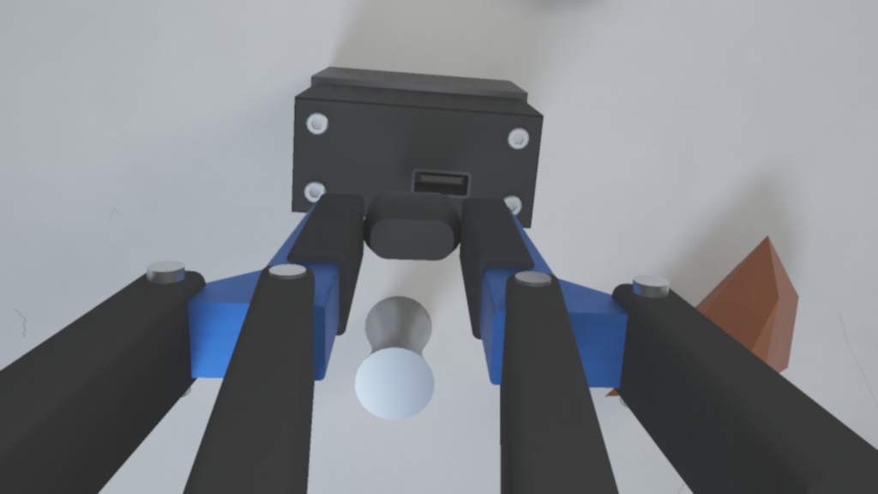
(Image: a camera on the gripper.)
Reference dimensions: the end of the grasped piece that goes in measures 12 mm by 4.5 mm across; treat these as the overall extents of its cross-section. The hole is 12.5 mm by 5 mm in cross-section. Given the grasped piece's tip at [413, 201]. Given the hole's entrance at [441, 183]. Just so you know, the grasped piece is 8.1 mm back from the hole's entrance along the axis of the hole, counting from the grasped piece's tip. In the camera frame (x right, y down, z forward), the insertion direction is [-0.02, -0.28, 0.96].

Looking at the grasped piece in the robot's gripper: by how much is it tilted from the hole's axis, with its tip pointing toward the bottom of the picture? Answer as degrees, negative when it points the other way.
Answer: 0
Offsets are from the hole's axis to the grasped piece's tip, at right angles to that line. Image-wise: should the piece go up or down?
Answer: Up
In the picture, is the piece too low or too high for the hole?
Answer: It's too low in the picture.
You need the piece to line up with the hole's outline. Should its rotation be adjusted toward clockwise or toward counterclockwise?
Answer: It should be adjusted toward clockwise.
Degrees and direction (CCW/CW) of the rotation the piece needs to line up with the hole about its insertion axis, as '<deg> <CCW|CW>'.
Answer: 2 CW
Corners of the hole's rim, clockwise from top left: [415, 171], [468, 175], [466, 196], [413, 192]
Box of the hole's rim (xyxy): [413, 171, 468, 196]
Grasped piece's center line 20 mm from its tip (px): [412, 224]
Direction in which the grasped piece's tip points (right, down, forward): [-0.02, -0.28, 0.96]
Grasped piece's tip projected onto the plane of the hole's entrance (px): [413, 194]
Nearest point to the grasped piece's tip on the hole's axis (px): [442, 191]
